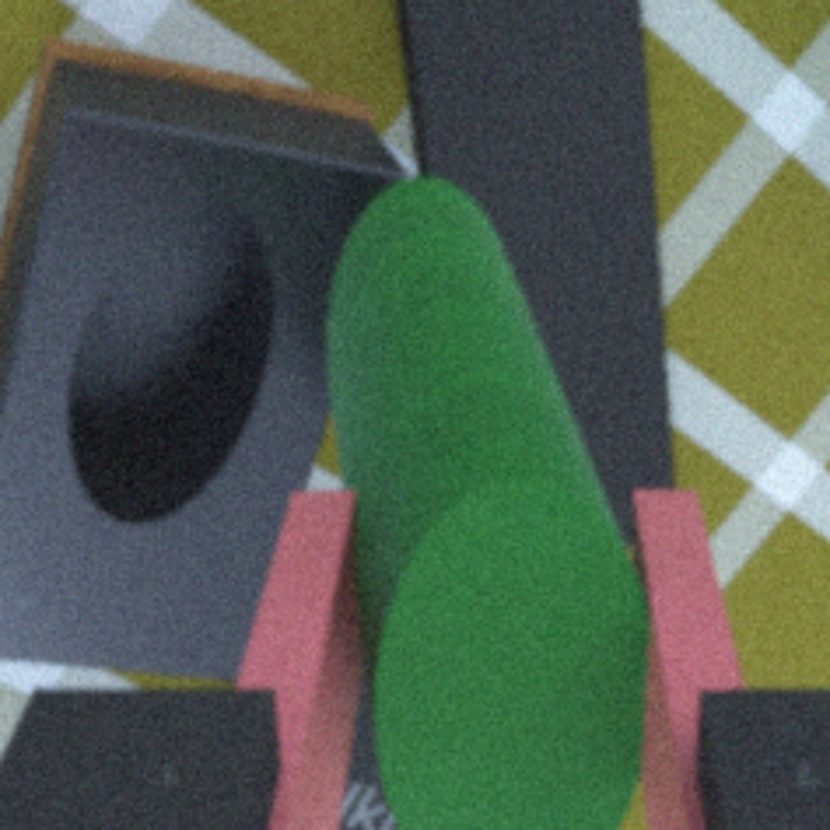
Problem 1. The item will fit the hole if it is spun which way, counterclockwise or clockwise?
clockwise
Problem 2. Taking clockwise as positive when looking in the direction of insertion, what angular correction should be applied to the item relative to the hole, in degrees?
18.5°
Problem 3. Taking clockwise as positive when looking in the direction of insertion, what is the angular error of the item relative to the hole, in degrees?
-18.5°
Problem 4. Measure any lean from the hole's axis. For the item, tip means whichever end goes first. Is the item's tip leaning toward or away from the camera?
It's leaning away from the camera.
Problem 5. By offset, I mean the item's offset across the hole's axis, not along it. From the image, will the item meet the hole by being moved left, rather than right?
Yes
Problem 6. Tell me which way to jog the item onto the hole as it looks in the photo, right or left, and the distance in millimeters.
Left, 27.2 millimeters
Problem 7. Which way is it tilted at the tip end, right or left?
right
